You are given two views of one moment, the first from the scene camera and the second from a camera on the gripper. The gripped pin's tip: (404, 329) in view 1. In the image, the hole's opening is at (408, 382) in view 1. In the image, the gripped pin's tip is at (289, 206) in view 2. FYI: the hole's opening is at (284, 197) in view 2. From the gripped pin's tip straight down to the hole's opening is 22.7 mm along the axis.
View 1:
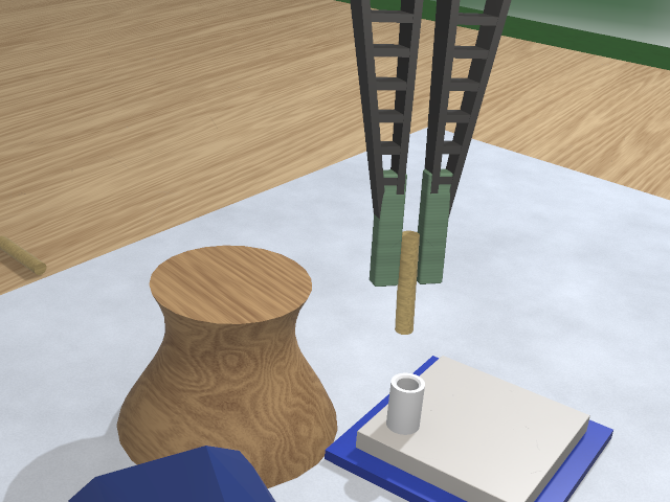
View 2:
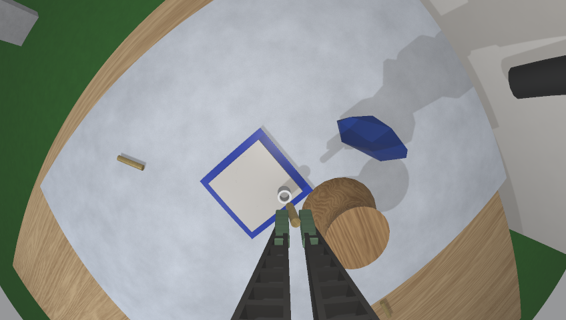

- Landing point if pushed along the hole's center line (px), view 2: (288, 199)
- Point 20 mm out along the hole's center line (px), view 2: (285, 203)
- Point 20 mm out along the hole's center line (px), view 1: (413, 338)
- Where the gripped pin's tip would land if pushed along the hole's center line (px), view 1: (398, 380)
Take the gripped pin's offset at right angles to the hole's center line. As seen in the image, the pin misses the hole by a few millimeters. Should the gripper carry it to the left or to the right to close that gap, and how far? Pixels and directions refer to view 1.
To the right, 3.9 mm
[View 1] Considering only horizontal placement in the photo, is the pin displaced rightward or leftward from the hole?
It's displaced leftward.
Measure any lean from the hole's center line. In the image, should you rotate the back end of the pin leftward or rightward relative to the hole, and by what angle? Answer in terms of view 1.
Rightward, 2.8°
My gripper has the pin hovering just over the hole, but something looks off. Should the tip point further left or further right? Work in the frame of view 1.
Further left.
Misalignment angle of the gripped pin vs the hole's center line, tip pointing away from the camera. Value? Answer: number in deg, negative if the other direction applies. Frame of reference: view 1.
1.2
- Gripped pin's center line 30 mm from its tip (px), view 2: (294, 218)
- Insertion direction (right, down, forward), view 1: [-0.07, 0.89, 0.45]
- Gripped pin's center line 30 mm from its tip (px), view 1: (408, 258)
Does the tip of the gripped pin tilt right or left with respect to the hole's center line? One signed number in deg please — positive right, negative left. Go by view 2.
-3.0
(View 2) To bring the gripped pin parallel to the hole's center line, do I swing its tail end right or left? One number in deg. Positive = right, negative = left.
-3.0
